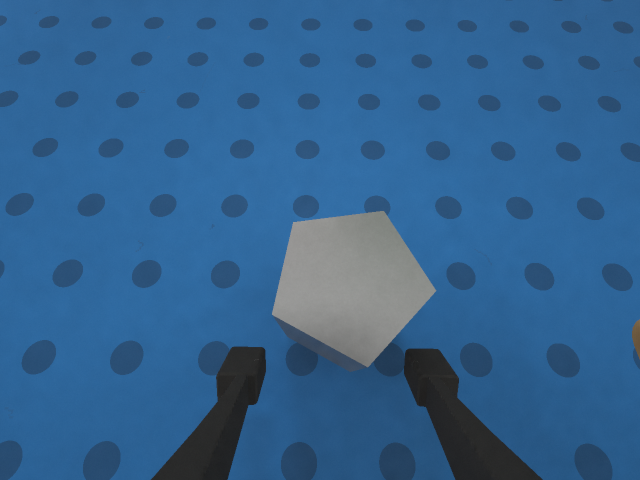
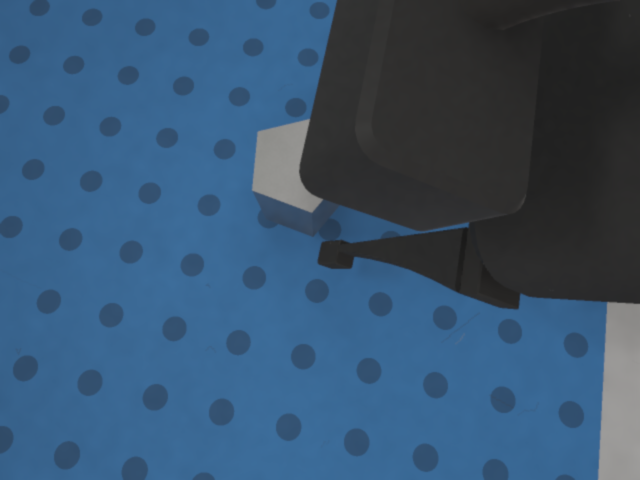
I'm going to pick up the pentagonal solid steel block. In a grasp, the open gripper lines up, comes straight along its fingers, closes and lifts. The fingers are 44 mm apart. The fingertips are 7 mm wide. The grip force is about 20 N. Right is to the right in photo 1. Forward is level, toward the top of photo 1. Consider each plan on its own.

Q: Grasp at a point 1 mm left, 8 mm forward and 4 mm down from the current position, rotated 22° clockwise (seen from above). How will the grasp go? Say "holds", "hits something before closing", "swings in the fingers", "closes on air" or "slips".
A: holds

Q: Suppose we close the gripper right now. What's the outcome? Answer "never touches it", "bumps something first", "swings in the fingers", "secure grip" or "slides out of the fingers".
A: slides out of the fingers

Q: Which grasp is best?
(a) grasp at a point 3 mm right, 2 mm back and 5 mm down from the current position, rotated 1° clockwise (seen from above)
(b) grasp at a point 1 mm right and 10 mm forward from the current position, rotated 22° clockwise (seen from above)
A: (b)

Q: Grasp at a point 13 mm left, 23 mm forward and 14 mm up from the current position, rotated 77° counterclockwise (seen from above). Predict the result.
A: It's held firmly, and lifts cleanly.
